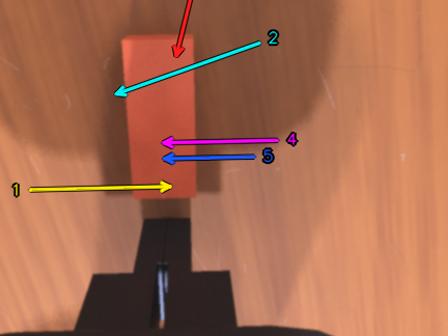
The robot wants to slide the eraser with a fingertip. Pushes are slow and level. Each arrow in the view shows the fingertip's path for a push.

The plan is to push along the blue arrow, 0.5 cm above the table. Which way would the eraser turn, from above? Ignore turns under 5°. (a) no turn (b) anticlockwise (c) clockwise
c
